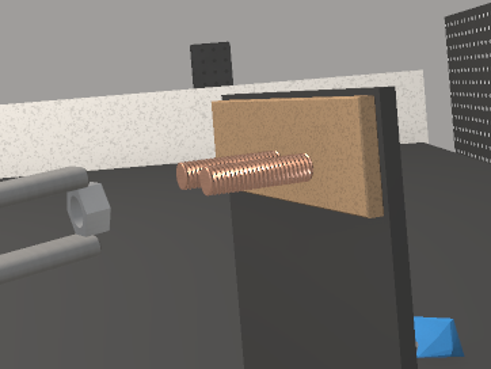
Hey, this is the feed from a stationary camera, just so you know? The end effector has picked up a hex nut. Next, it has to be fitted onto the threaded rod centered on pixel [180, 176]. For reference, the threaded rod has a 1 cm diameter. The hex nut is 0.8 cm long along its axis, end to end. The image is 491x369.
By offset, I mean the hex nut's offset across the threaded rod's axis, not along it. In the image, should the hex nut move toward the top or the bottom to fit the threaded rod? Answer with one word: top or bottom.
top
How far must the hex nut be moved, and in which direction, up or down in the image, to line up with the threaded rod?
6 mm up
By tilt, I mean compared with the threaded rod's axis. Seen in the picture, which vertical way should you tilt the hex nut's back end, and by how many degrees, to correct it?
Up, 6°
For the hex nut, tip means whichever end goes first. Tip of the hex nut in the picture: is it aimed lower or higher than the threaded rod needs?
higher
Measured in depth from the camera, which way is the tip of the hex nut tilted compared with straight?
Away from the camera
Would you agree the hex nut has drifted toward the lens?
No
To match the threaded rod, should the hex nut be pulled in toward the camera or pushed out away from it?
Pulled in
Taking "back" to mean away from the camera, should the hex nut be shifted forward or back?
forward
